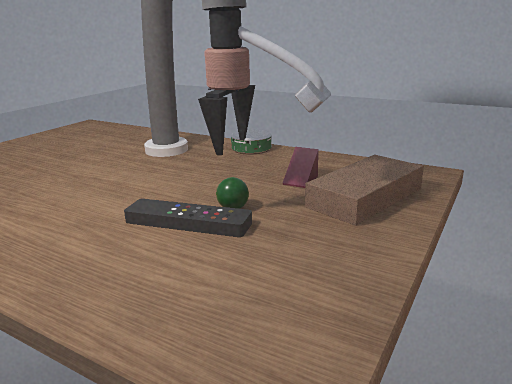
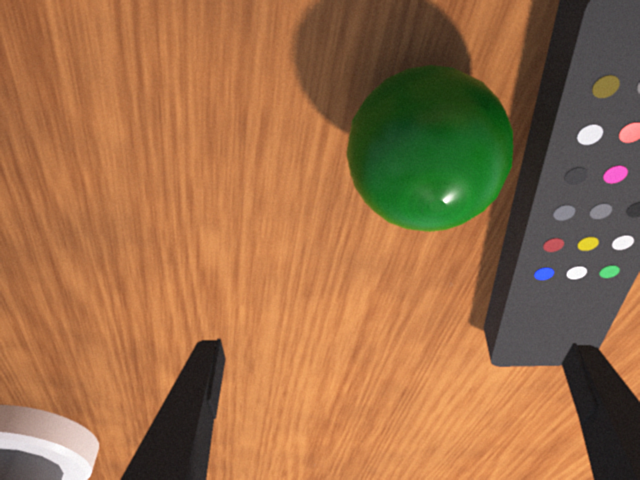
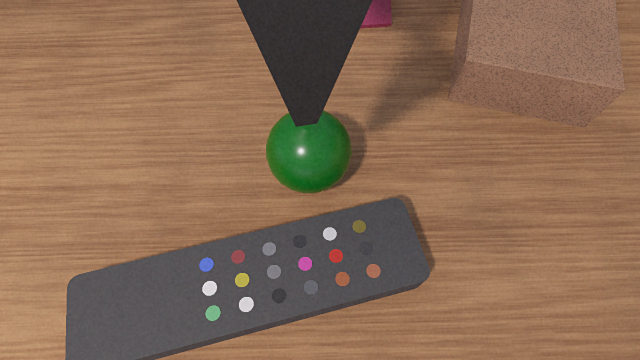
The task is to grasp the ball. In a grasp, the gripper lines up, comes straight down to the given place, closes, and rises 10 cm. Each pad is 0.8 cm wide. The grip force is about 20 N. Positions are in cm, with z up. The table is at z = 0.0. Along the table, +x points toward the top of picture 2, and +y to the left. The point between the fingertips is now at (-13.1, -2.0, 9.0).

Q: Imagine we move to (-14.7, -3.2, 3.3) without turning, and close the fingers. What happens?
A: It slips out as the fingers close.

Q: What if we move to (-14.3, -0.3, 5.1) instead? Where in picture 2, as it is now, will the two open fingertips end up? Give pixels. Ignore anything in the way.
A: (190, 254) and (453, 257)

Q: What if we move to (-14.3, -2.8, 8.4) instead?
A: (267, 356) and (576, 360)

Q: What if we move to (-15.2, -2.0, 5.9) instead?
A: (248, 296) and (511, 299)

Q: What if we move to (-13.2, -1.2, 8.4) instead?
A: (195, 330) and (524, 334)

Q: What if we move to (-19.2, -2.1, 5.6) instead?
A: (264, 362) and (484, 365)
